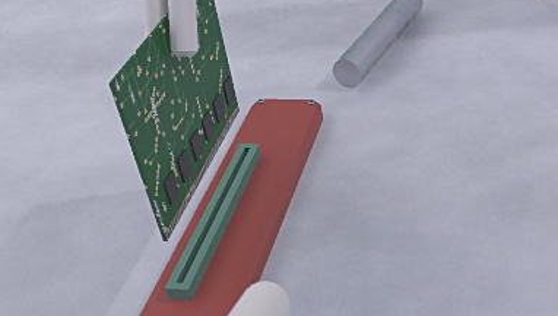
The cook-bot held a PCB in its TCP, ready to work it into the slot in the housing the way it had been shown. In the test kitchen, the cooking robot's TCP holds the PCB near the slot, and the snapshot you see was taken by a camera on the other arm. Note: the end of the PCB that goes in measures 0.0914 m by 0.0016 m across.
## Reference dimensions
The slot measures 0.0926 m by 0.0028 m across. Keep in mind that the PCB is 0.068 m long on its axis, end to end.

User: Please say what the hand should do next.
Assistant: It's lined up and straight, so push it straight in.
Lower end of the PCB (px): [205, 169]
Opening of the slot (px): [216, 208]
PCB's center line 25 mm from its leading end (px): [191, 118]
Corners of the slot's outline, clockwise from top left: [243, 149], [249, 149], [183, 280], [177, 280]
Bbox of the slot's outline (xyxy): [177, 149, 249, 280]
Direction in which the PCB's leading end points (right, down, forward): [0.06, 0.76, 0.64]
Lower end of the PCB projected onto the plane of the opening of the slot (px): [216, 208]
